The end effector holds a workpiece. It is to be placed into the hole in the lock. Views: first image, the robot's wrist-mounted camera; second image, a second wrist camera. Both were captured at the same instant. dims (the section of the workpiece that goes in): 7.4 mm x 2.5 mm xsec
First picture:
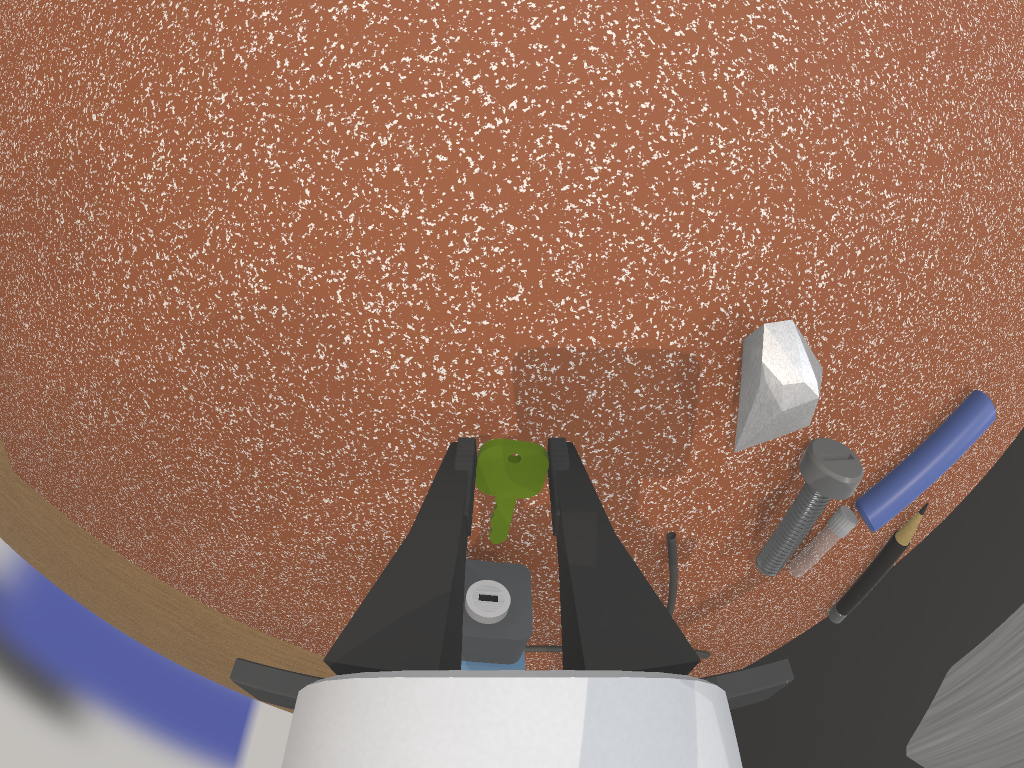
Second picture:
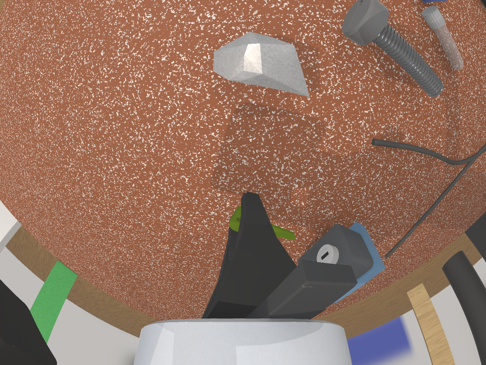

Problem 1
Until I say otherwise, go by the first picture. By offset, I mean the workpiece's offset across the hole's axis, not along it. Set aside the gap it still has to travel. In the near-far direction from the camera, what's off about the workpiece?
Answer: It's too far from the camera.

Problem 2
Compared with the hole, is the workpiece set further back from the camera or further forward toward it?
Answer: Further back

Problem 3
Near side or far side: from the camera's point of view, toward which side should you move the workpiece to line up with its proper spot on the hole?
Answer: Near side

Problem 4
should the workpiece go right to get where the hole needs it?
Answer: yes

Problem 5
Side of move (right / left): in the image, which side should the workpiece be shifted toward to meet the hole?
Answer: Right
